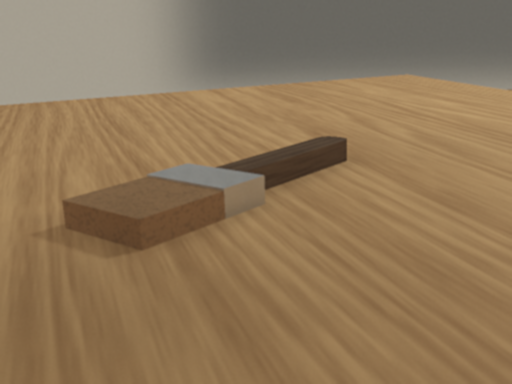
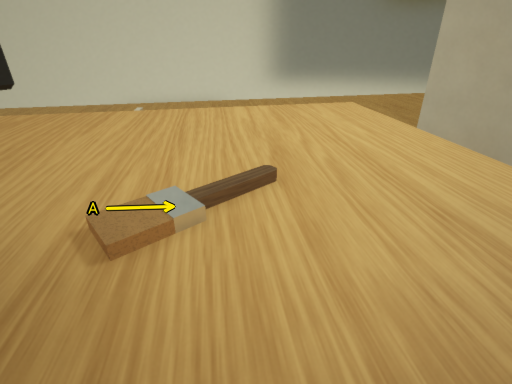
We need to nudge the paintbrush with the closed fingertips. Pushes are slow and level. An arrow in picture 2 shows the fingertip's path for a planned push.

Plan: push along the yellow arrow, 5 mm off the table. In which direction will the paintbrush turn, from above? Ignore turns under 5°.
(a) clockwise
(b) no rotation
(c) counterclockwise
c

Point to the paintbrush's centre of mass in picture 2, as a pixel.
(185, 204)
